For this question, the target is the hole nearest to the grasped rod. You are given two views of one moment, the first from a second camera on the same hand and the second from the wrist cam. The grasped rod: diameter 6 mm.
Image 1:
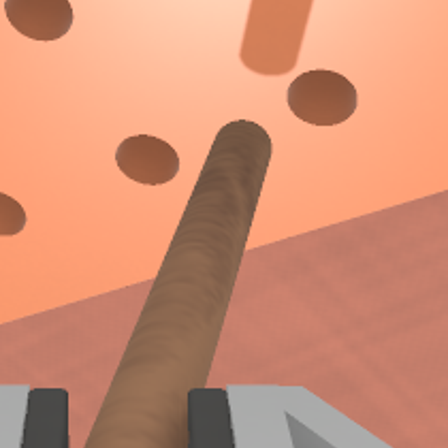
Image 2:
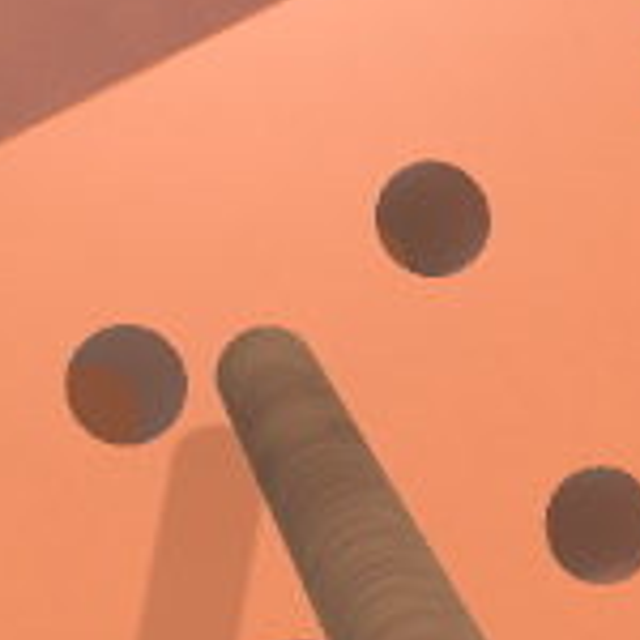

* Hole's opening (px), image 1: (322, 98)
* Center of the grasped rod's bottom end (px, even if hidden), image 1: (243, 145)
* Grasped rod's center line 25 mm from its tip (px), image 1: (209, 241)
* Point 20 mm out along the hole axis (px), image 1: (302, 225)
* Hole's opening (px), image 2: (126, 385)
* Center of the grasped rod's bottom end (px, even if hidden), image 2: (265, 372)
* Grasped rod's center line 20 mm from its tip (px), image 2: (318, 475)
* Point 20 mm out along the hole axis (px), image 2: (166, 352)
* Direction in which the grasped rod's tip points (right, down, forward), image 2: [-0.20, -0.22, 0.96]
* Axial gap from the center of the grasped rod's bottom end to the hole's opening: 8.9 mm
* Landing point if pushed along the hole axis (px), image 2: (242, 385)
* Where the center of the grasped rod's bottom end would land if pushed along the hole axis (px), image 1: (254, 93)
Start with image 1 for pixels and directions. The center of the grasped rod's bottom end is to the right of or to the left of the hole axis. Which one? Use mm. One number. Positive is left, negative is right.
7.1
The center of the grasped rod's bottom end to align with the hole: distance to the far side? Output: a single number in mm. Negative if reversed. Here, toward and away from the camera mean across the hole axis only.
-0.9
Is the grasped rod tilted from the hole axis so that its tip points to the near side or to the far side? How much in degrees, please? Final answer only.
20 deg to the far side
